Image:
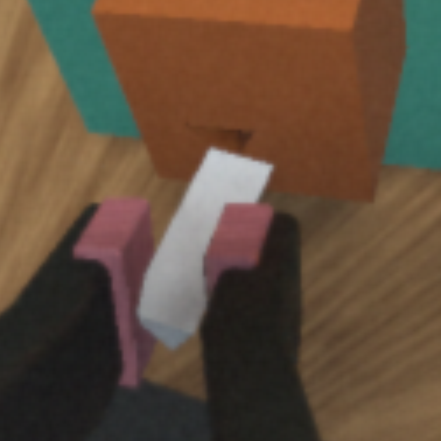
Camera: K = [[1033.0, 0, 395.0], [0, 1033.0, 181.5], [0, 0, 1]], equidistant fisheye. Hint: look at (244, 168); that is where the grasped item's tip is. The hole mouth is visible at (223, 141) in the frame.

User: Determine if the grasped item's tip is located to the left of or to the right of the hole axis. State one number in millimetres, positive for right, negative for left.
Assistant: 4.5
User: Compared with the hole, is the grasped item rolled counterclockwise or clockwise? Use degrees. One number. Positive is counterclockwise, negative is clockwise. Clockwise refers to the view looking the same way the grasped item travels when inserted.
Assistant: -3
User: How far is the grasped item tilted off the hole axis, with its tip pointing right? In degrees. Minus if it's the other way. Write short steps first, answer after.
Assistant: Tip at (244, 168)
30 mm back along its center line: (166, 326)
If it were straight, that would be at (195, 334)
The difference has a component of 30.1 px left
At about 6.77 px/mm, that's 30.1 / 6.77 = 4.4 mm
Its back end leans asin(4.4 / 30) = 8° that way, so its tip points right
Final answer: 8
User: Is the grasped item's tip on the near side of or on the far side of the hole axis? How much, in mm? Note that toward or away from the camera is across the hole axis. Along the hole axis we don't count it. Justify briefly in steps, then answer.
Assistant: Tip at (244, 168), hole at (223, 141)
Gap along the axis ≈ 1.0 mm
Pushed straight in, it lands at (245, 163)
Its miss has a component of 14.7 px to the far side
Scale that way ≈ 3.37 px/mm
Offset = 14.7 / 3.37 = 4.4 mm
Final answer: 4.4 mm to the far side
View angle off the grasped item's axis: 60 degrees
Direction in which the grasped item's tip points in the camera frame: [0.31, -0.78, 0.54]
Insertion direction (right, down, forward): [0.17, -0.82, 0.55]
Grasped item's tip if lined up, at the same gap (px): (221, 146)
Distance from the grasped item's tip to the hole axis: 6.2 mm
